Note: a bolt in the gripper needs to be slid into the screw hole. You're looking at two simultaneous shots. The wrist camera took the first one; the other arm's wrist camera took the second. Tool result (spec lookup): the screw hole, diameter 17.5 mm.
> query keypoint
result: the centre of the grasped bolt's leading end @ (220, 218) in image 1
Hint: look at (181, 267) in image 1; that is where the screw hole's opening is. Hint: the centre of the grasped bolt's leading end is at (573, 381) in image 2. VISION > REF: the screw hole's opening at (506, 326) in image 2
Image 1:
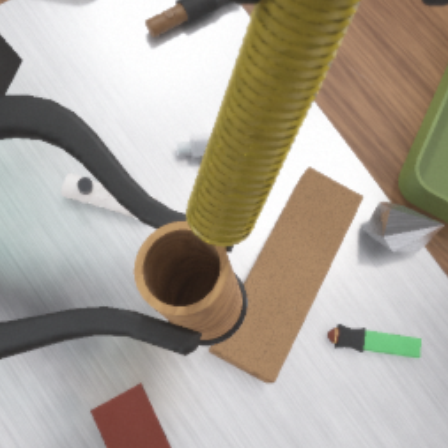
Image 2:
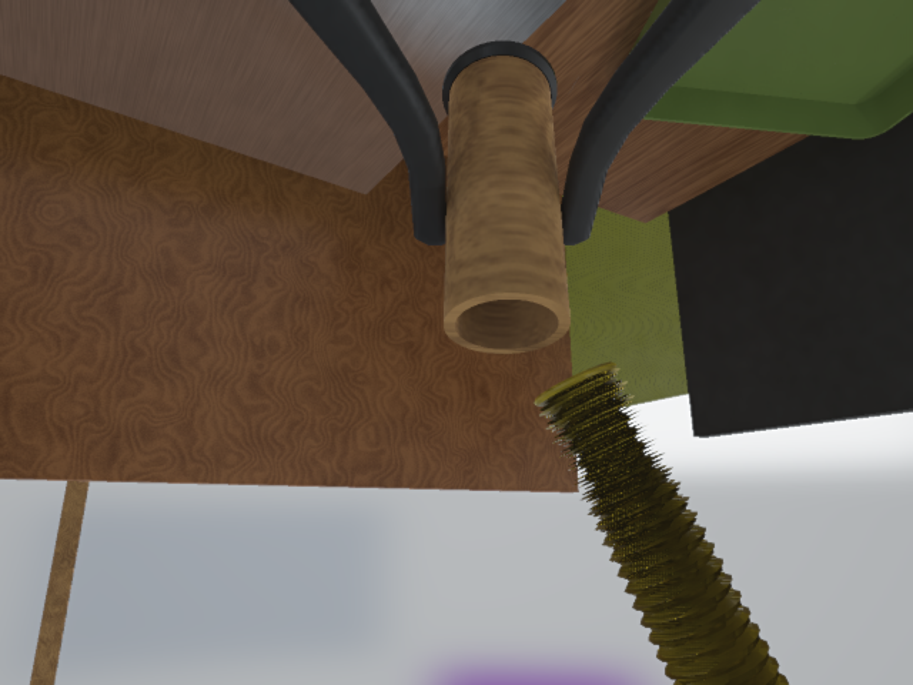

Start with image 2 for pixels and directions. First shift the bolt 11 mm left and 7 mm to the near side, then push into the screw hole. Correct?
Not yet. Tilt the bolt's tail end 23° left and 14° to the near side, pivoting on its leading end. Then make that move, and push it straight in.
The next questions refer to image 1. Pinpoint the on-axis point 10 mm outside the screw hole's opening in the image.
(175, 258)
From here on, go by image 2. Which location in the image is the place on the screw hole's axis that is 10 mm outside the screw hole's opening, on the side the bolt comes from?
(508, 380)
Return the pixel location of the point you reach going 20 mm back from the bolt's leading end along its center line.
(629, 490)
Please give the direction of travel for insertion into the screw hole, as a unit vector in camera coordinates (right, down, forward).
[0.01, -0.89, 0.46]
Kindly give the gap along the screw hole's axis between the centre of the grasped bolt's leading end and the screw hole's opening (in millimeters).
8
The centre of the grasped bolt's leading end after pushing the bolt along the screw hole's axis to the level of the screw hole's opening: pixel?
(570, 342)
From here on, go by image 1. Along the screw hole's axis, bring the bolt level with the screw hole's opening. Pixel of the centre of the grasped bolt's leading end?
(222, 226)
